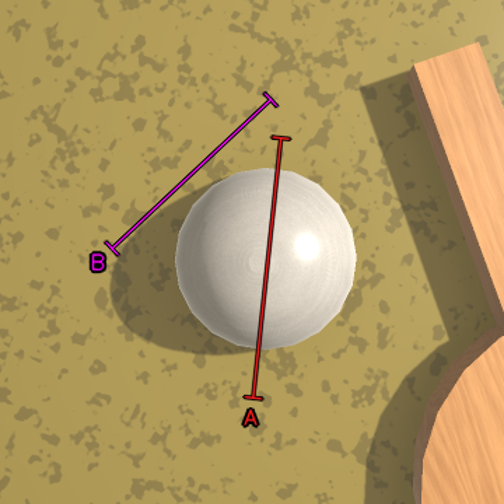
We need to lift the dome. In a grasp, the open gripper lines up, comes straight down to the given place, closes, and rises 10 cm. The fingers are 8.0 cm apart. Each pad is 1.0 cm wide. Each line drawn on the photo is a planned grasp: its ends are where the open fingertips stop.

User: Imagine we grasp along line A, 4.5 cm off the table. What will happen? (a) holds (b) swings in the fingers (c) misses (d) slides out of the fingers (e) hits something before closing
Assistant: c
